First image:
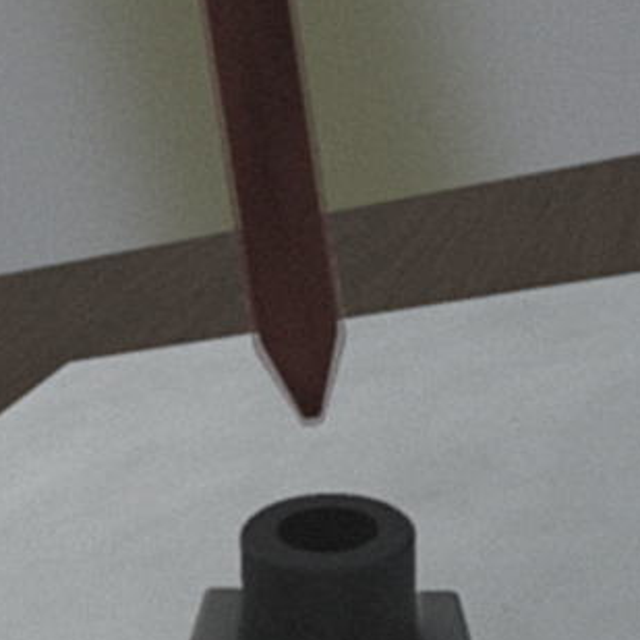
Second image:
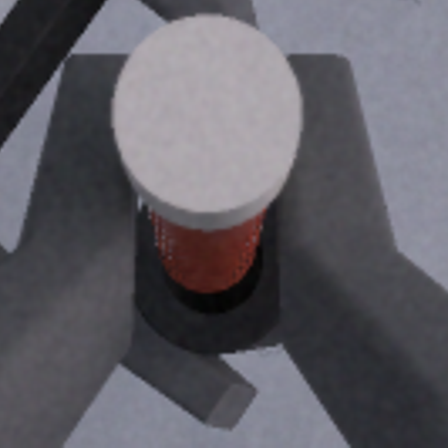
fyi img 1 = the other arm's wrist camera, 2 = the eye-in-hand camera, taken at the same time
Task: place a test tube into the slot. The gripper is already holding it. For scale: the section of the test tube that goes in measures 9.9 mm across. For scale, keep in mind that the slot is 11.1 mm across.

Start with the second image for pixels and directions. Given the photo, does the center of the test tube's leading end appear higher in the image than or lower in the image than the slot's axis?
Higher
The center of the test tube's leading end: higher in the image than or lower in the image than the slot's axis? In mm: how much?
0.9 mm higher
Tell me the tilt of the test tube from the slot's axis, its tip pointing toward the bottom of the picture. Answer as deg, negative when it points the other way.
3
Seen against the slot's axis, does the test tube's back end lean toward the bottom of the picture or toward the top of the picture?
Up
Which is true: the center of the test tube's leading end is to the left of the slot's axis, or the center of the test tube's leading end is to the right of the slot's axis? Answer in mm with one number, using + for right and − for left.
1.2
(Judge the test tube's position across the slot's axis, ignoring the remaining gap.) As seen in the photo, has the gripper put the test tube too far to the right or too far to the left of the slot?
It has put it too far to the right.
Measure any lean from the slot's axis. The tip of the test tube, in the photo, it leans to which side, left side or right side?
left
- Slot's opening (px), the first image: (327,528)
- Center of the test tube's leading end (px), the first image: (312,423)
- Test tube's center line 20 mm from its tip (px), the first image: (284,239)
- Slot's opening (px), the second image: (211,258)
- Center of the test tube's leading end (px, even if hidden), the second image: (207,247)
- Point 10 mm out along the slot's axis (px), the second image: (198,256)
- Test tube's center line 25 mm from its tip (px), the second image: (207,222)
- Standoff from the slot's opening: 12.0 mm
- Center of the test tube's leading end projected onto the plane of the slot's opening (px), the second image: (222,249)
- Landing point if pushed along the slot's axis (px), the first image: (314,527)
